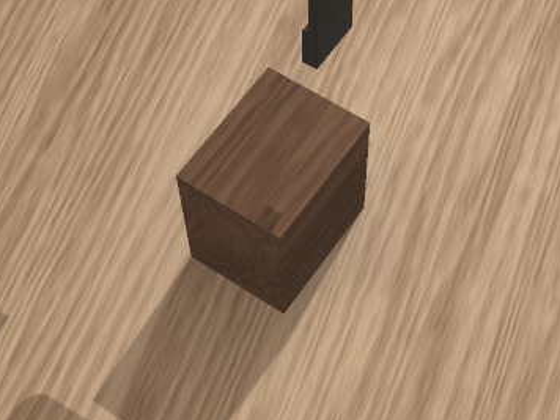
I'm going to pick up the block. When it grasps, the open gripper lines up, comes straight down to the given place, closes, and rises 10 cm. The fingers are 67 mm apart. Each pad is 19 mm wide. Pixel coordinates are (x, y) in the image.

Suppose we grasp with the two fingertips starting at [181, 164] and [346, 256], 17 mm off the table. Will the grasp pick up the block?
Yes.
